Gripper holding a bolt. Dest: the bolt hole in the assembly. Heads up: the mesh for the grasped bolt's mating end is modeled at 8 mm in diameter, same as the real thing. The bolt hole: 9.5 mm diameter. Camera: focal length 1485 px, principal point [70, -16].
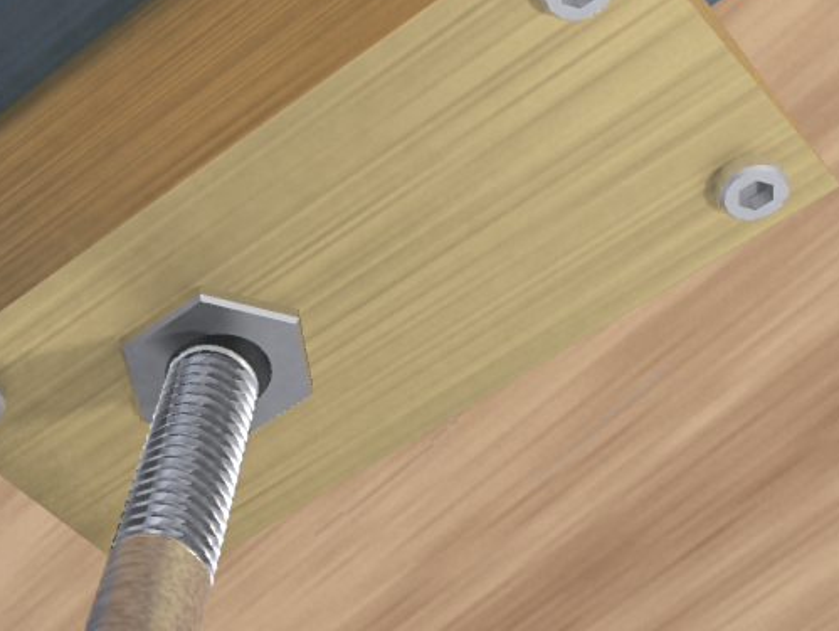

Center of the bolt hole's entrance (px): [218, 374]
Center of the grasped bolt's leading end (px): [214, 380]
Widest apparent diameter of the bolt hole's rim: 107 px
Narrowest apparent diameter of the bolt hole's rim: 79 px
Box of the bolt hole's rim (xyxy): [164, 334, 272, 412]
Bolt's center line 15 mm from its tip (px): [179, 503]
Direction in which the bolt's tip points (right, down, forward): [0.26, -0.39, 0.88]
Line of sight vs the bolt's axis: 39 degrees
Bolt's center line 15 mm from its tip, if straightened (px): [230, 523]
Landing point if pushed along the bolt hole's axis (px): [211, 355]

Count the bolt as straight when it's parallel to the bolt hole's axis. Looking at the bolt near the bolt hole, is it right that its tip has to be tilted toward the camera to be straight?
Yes

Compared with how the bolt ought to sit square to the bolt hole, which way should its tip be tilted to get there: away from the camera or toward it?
Toward it

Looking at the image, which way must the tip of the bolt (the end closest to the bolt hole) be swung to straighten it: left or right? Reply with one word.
left

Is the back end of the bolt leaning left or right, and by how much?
Left, 14°

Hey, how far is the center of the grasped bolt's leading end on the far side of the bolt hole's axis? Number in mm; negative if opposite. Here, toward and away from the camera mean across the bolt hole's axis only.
-2.3

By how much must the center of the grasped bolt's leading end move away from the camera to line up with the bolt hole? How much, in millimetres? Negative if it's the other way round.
2.3
